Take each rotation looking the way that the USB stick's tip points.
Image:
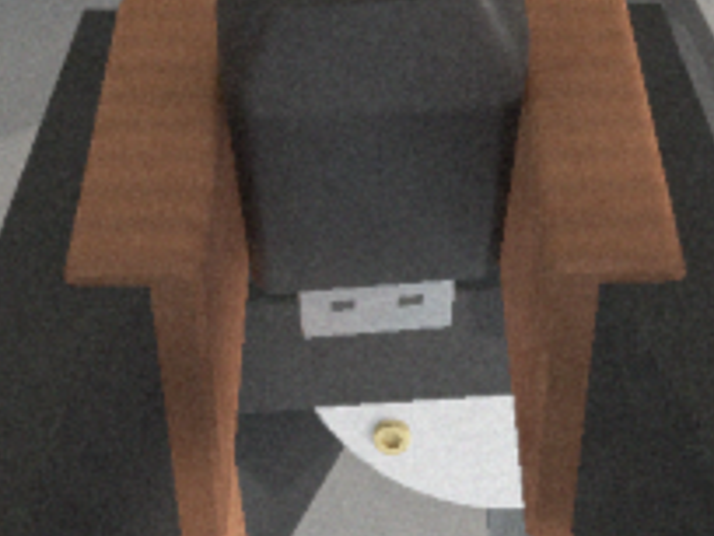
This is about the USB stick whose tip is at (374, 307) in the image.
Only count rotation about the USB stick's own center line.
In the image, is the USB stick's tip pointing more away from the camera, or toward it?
away
